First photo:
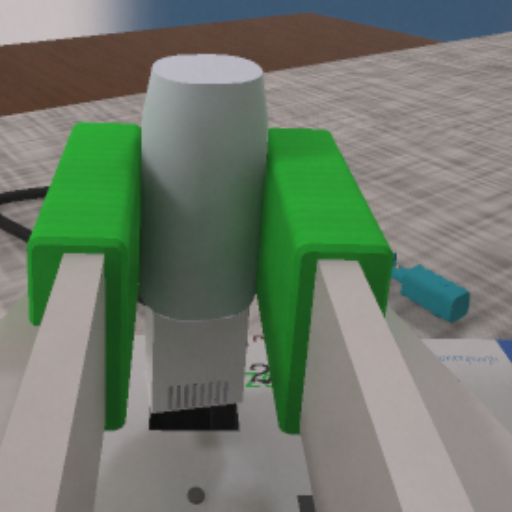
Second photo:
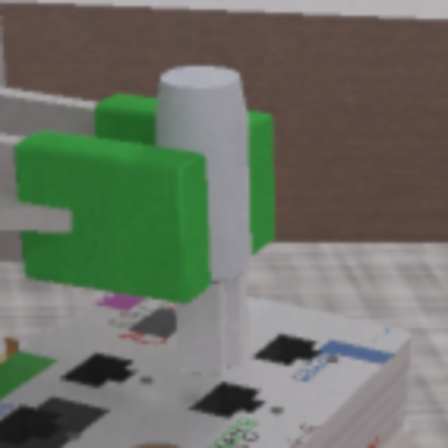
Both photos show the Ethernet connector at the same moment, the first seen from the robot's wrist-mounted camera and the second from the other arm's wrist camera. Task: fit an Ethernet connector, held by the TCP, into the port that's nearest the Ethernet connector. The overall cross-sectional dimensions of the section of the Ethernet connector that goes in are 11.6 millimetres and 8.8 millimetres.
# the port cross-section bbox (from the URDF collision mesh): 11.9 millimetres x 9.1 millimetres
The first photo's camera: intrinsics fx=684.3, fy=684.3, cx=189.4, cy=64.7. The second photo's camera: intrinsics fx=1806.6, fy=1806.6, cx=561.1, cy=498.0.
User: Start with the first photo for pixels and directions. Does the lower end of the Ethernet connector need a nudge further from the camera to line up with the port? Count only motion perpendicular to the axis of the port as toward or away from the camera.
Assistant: Yes
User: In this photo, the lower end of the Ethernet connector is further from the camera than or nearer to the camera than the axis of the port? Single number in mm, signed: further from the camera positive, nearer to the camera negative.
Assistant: -3
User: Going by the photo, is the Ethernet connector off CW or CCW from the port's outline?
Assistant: It's off 10.2° CCW.
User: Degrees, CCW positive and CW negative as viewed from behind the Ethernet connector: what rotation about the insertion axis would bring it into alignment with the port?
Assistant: -10.2°
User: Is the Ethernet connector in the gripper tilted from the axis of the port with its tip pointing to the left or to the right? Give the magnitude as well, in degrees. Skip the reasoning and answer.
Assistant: Left, 0.8°
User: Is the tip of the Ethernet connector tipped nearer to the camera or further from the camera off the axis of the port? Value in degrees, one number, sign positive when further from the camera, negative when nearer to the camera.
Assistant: 3.3
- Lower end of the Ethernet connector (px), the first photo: (192, 389)
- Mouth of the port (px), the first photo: (193, 411)
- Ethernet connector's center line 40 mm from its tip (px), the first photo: (205, 99)
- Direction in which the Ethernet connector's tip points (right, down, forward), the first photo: [-0.04, 0.95, 0.30]
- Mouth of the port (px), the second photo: (226, 399)
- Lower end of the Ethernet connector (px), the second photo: (210, 359)
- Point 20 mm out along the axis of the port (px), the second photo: (229, 278)
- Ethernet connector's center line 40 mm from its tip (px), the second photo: (201, 102)
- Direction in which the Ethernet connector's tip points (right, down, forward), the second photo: [-0.06, 0.89, 0.46]
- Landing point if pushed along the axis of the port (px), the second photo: (209, 394)
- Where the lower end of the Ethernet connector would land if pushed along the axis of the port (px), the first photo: (191, 428)
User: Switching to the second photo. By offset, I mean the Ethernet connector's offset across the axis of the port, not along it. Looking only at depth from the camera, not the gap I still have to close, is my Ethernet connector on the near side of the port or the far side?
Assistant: It's on the far side.
